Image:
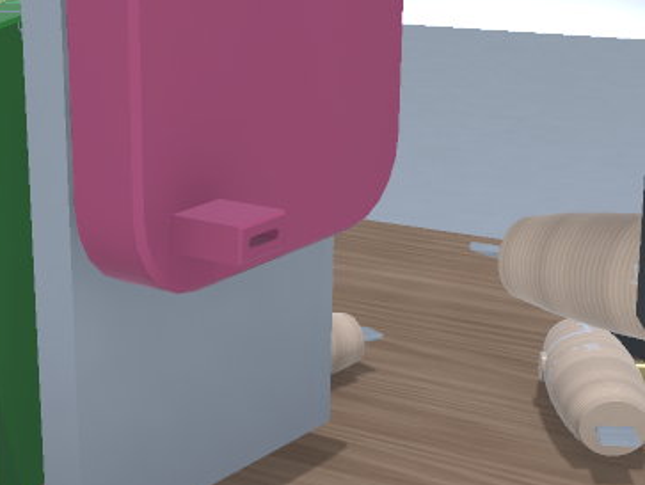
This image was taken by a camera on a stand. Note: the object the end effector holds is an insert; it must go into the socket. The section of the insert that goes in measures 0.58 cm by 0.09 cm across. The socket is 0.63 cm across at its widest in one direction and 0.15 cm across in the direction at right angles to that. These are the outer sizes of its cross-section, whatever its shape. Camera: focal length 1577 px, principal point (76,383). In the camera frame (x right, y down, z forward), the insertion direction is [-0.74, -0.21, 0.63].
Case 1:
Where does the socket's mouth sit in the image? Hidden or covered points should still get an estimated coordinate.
(264,238)

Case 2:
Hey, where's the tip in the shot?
(483,250)

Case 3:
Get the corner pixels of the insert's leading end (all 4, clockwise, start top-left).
(470,240), (499,251), (497,259), (468,248)

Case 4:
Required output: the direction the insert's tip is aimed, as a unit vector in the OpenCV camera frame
[-0.62, -0.20, 0.76]

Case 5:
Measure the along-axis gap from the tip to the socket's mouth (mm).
30.3

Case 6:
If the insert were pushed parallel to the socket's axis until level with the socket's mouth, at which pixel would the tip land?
(263,212)

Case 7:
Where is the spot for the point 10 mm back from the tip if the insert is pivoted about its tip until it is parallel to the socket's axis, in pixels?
(567,264)

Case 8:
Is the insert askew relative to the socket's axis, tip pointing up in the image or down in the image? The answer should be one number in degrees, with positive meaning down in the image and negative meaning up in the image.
0

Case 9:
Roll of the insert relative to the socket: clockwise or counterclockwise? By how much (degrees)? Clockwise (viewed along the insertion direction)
24° clockwise

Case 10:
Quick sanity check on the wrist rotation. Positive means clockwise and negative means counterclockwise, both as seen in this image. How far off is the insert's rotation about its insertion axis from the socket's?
24°

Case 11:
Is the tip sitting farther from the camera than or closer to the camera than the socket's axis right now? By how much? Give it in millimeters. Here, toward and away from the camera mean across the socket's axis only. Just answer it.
1.2 mm closer

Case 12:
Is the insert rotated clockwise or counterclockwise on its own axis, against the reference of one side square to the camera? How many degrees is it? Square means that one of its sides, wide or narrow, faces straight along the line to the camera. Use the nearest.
7° clockwise

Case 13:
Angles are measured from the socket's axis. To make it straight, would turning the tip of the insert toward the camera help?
Yes

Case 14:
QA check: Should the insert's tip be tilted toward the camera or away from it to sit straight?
The tip should be tilted 10° toward the camera.
